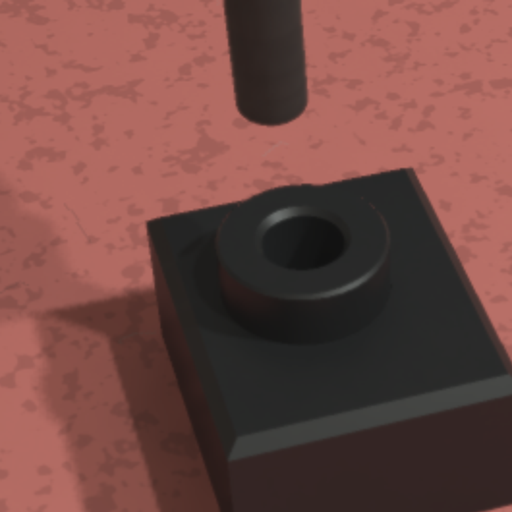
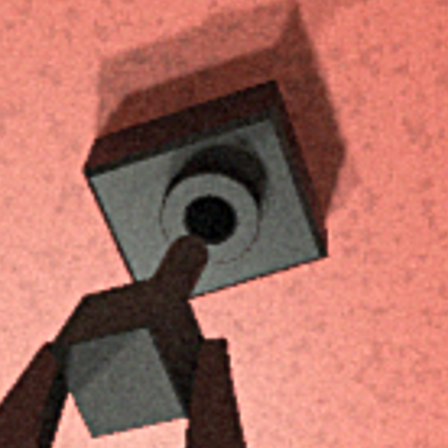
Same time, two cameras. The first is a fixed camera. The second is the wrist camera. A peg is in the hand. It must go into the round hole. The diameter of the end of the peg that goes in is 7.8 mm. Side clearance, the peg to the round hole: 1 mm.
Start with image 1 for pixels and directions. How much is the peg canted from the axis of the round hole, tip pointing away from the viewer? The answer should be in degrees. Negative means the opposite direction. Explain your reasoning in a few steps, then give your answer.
Tip at (272, 104)
10 mm back along its center line: (265, 34)
If it were straight, that would be at (266, 25)
The difference has a component of 8.3 px toward the viewer
At about 5.65 px/mm, that's 8.3 / 5.65 = 1.5 mm
Its rear end leans asin(1.5 / 10) = 9° that way, so its tip points away from the viewer
=> 9

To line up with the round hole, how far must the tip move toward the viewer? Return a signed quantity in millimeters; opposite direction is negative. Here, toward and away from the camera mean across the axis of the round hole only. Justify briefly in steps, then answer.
Image 1: tip at (272, 104), round hole at (302, 237)
Image 2: tip at (190, 252), round hole at (210, 220)
Let g be the gap along the axis, d the offset away from image 1's camera, and s the offset to the right in image 1
s ≈ -2.4 mm
In image 1 it looks 14.4 mm out along the axis: 0.75 g + 0.66 d + 0.01 s = 14.4
In image 2 it looks -2.9 mm across the axis (right is positive): 0.96 d + 0.26 s = -2.9
Solving: g = 21.3 mm, d = -2.4 mm
=> -2.4

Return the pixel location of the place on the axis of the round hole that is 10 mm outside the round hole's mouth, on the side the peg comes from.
(298, 170)

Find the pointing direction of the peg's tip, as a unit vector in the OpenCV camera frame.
[-0.01, 0.55, 0.84]

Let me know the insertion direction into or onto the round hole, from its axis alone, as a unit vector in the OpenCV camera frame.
[-0.02, 0.66, 0.75]

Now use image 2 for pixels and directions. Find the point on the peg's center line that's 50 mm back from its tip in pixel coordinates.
(119, 381)

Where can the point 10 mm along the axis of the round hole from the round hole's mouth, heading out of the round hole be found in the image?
(207, 239)

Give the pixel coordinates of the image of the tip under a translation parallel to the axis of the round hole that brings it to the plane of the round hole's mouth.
(197, 210)

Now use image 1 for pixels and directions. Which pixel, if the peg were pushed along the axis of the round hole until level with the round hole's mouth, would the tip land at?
(282, 252)

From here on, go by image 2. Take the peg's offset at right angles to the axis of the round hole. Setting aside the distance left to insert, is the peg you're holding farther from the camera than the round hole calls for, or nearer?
Nearer

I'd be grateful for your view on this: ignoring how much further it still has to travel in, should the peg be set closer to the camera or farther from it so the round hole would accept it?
farther
